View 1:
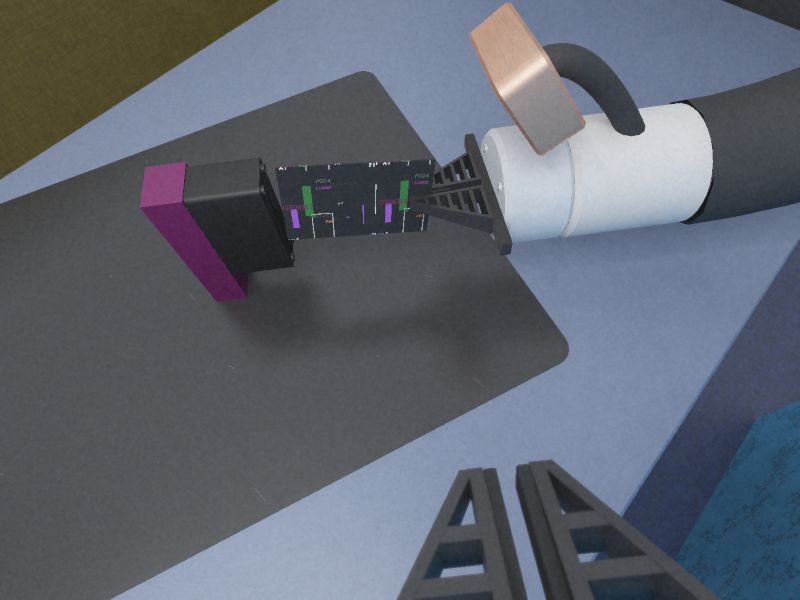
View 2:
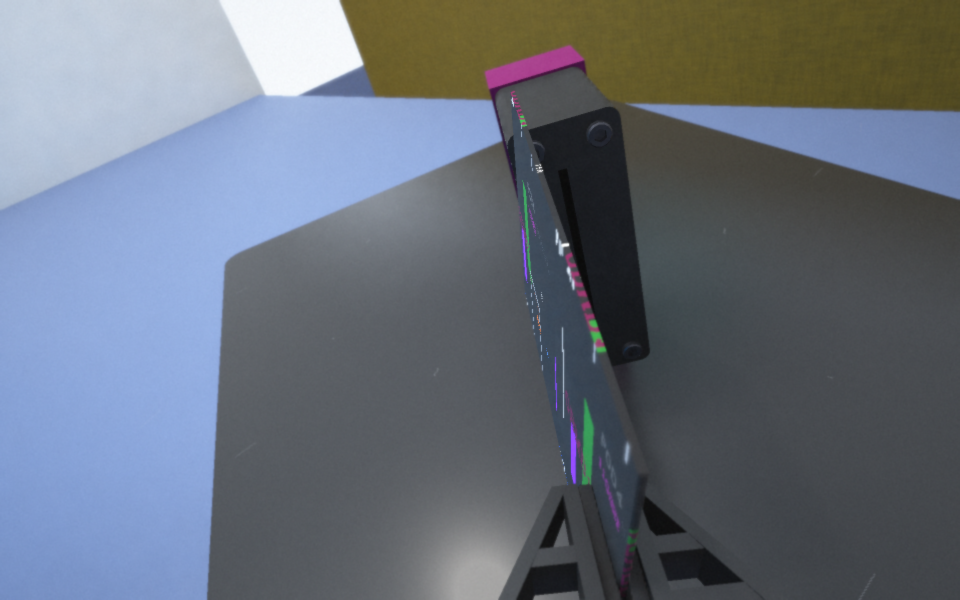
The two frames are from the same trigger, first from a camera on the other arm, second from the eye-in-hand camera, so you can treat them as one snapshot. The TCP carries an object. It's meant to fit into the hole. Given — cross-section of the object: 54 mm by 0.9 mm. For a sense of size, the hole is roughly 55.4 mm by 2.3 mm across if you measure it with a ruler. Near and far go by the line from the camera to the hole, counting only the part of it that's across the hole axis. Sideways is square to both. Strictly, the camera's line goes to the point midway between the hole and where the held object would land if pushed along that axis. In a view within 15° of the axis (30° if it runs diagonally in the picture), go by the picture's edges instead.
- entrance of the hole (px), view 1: (277, 218)
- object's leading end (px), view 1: (281, 206)
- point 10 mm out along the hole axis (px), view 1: (293, 216)
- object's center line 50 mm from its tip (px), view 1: (369, 201)
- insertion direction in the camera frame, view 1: [-0.99, 0.13, -0.02]
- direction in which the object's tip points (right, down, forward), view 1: [-0.99, 0.08, -0.13]
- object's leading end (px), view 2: (520, 205)
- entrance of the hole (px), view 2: (581, 262)
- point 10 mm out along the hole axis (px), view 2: (588, 282)
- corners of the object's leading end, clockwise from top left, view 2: (510, 97), (514, 97), (527, 287), (524, 288)
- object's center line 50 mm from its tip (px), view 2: (562, 364)
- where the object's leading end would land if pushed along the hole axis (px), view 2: (516, 190)
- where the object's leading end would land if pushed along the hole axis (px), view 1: (266, 208)
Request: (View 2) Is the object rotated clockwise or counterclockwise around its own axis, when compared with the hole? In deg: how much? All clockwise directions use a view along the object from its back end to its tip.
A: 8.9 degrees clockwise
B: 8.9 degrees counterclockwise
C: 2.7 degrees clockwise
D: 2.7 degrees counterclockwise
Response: A
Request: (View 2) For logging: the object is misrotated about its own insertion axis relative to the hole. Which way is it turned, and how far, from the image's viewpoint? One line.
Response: clockwise 8.9 degrees
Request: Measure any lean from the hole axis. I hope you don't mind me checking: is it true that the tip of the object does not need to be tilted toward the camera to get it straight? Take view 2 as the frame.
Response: Yes
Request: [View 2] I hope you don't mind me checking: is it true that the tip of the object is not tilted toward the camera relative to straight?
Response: No
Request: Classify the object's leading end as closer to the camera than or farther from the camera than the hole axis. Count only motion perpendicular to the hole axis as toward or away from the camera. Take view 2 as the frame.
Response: closer
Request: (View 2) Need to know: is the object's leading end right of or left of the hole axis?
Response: left
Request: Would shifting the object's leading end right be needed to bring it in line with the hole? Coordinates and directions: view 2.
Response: yes
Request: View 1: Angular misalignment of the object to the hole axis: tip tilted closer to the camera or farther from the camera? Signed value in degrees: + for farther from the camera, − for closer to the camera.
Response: -5.2
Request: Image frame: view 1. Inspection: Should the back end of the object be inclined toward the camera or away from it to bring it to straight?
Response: The back end should be inclined 5.2° toward the camera.
